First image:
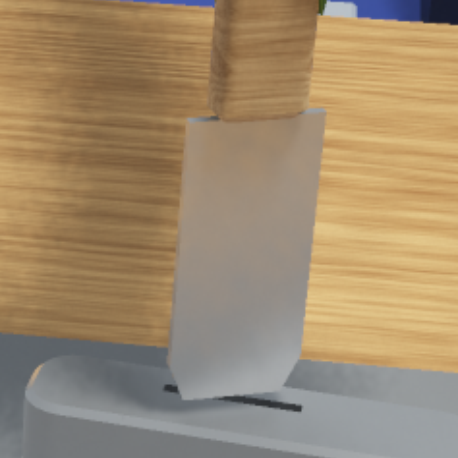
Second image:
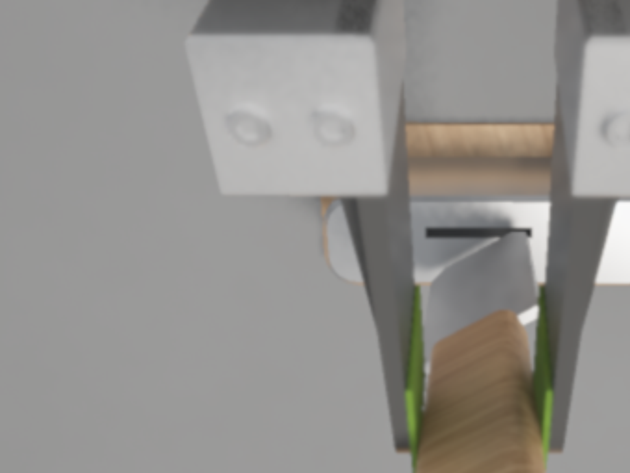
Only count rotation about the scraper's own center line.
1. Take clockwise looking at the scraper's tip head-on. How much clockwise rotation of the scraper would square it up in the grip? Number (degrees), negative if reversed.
-29
